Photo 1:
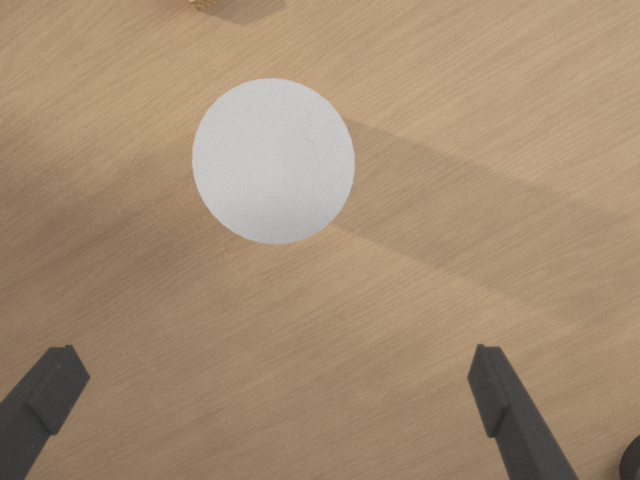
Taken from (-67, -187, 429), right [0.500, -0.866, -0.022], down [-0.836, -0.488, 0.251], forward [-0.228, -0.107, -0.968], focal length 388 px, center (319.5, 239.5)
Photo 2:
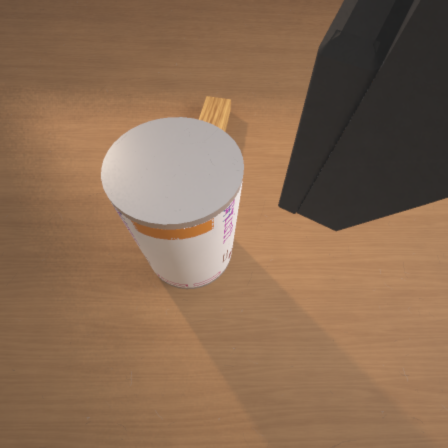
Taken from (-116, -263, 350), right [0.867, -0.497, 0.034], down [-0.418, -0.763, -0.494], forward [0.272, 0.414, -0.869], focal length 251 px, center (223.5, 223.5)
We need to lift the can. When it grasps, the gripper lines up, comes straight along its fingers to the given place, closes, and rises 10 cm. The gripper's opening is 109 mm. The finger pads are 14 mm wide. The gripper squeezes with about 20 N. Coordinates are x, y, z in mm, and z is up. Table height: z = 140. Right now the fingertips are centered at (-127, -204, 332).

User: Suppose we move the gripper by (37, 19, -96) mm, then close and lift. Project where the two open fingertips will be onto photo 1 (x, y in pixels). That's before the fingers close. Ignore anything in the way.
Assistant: (192, 178) and (413, 176)

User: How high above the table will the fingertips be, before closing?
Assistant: 96 mm

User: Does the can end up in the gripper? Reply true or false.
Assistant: true
